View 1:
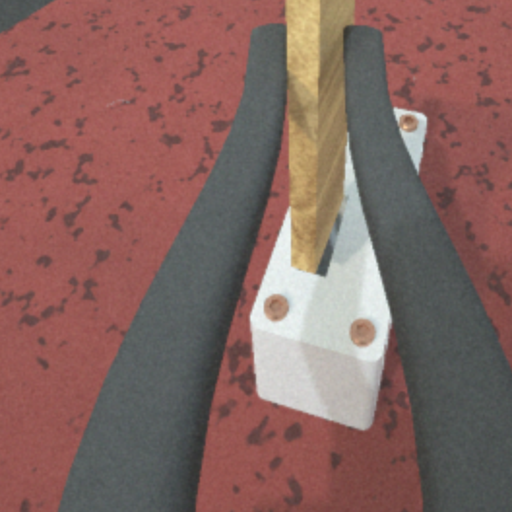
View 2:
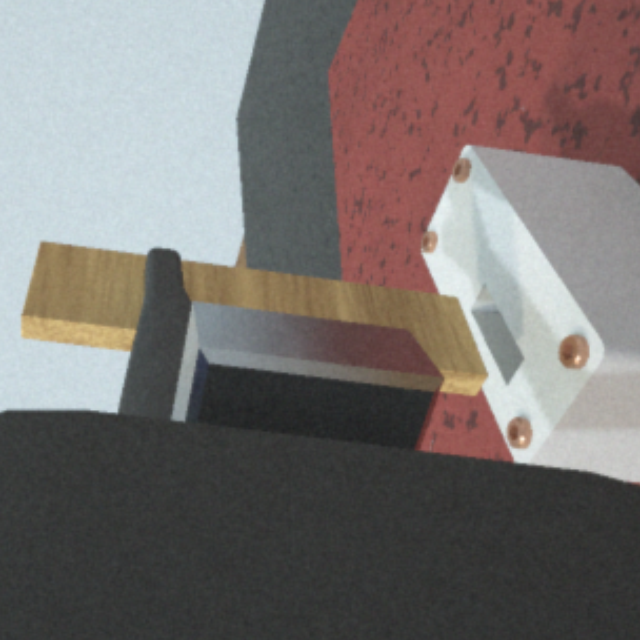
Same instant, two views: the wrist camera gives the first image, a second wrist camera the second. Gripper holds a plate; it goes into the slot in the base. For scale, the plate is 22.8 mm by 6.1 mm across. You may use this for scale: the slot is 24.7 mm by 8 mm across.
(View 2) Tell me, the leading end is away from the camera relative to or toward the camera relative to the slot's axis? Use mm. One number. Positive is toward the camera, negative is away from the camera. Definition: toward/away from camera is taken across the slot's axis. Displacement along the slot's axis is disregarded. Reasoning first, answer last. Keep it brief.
View 2: leading end at (466,344), slot at (495,332)
View 1: leading end at (318,230), slot at (323,230)
Let g be the gap along the axis, d the offset away from view 2's camera, and s the offset downward in view 2
s ≈ 3.2 mm
In view 2 it looks 5.0 mm out along the axis: 0.88 g + 0.48 d - 0.01 s = 5.0
In view 1 it looks 0.0 mm out along the axis: 0.54 g + 0.77 d - 0.35 s = 0.0
Solving: g = 8.0 mm, d = -4.1 mm
Answer: 4.1

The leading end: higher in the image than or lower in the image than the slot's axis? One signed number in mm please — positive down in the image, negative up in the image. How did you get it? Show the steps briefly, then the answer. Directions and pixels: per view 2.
Leading end at (466,344), slot at (495,332)
Gap along the axis ≈ 7.9 mm
Pushed straight in, it lands at (503,349)
Its miss has a component of 15.3 px down in the image
Scale that way ≈ 4.73 px/mm
Offset = 15.3 / 4.73 = 3.2 mm
Answer: 3.2

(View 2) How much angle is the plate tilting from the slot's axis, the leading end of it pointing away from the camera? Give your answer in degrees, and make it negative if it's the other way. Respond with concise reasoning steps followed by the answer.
If it were straight, the plate would be seen about 63° from end-on
It's seen about 63° from end-on
Its rear end leans 63 - 63 = 0°
Answer: 0

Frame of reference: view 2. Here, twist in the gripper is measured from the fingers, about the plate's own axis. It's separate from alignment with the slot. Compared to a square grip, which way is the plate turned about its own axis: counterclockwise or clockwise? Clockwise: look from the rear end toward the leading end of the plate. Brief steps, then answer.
Across its leading end, its midline runs from (460,354) to (473,333)
Square in the fingers, that would run from (462,357) to (471,331)
So it's rolled about 19° clockwise
Answer: clockwise

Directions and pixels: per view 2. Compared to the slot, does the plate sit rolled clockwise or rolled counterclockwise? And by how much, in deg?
4° clockwise

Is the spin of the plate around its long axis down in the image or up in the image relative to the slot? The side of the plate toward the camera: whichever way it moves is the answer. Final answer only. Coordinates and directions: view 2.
down
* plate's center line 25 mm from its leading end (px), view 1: (320,169)
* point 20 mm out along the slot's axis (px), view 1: (325,184)
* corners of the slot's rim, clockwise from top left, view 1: (321,189), (348,196), (326,277), (296,269)
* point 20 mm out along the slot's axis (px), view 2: (404,320)
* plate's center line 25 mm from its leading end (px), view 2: (349,328)
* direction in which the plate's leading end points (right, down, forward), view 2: [0.99, 0.13, 0.05]
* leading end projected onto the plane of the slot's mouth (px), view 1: (318,248)

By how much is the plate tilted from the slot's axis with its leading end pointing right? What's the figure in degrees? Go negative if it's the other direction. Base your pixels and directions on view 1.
0
